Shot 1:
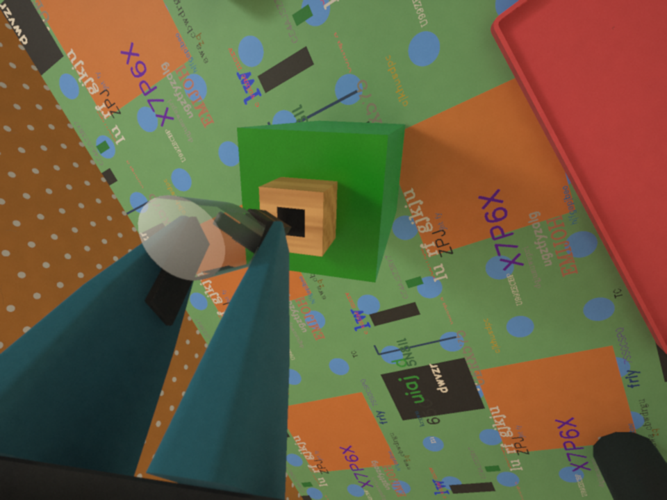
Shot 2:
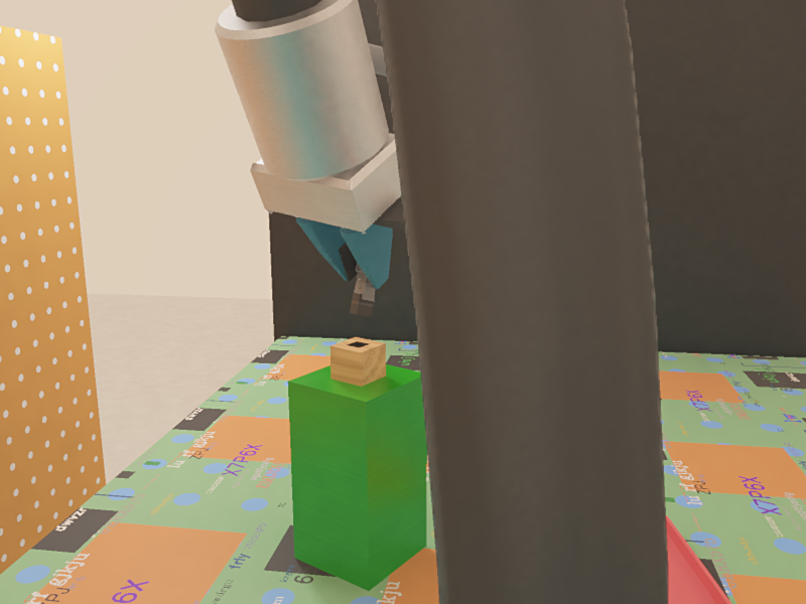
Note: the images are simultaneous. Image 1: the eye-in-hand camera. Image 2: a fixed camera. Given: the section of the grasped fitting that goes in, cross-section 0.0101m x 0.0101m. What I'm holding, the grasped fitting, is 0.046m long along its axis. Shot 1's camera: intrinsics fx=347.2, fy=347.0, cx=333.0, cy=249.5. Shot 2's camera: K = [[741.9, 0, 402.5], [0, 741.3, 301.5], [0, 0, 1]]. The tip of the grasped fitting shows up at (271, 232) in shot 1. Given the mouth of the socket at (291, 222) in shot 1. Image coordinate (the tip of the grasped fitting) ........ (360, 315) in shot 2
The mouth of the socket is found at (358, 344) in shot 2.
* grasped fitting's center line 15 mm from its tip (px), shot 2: (364, 291)

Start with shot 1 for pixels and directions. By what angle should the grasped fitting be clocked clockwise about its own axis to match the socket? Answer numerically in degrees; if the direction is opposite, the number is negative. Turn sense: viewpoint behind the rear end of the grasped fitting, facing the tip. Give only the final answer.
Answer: -26.4

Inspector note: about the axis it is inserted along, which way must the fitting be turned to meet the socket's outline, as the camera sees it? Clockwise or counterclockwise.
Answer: counterclockwise
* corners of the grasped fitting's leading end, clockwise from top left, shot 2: (349, 313), (363, 315), (370, 317), (356, 314)
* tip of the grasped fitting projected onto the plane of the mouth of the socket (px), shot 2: (360, 343)

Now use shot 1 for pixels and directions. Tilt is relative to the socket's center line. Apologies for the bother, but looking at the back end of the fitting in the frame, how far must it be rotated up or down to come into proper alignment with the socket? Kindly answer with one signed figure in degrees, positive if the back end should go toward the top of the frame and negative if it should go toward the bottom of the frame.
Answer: -17.0°

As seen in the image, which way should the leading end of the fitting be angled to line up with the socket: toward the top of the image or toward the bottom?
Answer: top
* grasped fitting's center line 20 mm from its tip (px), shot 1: (242, 233)
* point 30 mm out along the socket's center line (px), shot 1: (255, 251)

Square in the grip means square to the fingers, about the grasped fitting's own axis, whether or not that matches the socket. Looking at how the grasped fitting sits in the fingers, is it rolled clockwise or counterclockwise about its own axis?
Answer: clockwise
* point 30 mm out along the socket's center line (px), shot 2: (357, 297)
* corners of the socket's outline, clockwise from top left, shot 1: (276, 206), (305, 209), (305, 237), (277, 234)
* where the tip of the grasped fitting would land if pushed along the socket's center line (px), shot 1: (291, 216)

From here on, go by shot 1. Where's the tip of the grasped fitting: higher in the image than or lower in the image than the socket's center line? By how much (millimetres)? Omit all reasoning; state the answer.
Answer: 2 mm higher
